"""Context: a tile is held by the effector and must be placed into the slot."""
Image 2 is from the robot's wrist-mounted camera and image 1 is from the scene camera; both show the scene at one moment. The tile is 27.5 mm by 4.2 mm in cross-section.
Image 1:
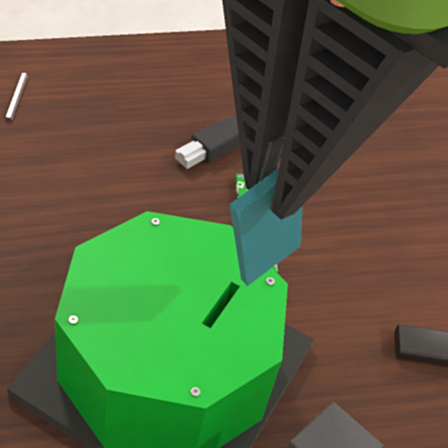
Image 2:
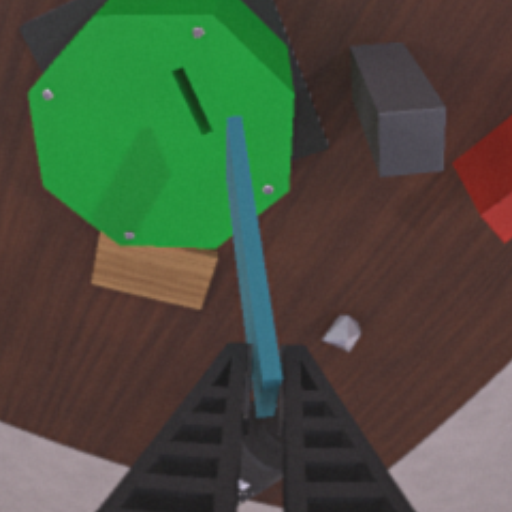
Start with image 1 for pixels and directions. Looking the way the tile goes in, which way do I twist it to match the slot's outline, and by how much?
Counterclockwise, 22.4°
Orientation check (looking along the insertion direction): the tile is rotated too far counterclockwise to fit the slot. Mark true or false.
False
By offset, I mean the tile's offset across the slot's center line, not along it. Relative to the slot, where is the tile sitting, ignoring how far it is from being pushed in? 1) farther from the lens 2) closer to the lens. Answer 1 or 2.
2
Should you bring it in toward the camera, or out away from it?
Out away from it
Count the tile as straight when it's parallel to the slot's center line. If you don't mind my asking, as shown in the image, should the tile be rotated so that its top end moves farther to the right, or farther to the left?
Its top end should move 6.6° farther to the right.
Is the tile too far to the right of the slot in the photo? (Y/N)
Y
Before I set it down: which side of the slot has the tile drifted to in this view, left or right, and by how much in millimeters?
Right, 16.1 millimeters
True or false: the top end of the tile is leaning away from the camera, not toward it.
False
